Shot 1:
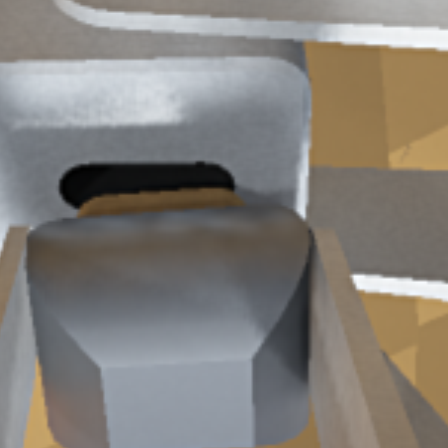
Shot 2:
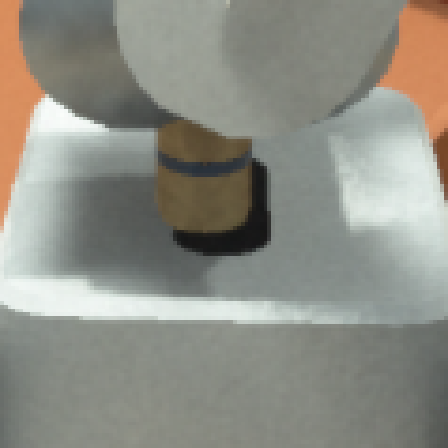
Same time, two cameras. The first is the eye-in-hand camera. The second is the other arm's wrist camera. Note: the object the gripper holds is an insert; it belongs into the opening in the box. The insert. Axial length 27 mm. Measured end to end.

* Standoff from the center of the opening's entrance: 3 mm
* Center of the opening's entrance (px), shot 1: (146,187)
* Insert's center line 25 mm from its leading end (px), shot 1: (177,390)
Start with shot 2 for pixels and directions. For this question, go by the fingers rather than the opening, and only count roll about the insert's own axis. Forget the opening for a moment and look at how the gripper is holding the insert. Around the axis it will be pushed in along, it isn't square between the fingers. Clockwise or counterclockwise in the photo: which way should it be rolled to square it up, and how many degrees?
clockwise, 3 degrees
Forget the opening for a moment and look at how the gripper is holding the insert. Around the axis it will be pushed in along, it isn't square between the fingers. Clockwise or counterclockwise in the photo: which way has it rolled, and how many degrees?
counterclockwise, 3 degrees
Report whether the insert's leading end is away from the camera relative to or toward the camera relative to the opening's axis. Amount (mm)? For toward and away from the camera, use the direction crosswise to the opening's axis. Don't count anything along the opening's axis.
Toward, 1 mm
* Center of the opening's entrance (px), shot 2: (222,201)
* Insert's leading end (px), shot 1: (160,213)
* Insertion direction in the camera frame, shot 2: [0.02, 0.95, 0.31]
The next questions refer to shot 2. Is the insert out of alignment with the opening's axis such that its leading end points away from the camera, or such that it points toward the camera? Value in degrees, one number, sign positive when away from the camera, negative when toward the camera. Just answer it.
3
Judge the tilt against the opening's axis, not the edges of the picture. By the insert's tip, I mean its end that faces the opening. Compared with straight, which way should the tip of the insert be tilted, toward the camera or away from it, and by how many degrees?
Toward the camera, 3°
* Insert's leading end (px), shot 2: (201,177)
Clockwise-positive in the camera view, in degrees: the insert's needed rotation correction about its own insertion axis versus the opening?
2°
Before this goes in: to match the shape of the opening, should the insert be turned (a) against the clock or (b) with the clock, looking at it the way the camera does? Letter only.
b
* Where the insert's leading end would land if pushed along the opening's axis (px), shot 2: (201,209)
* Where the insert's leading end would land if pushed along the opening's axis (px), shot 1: (160,197)
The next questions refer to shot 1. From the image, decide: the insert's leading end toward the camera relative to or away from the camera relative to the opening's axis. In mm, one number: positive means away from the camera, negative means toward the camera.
2
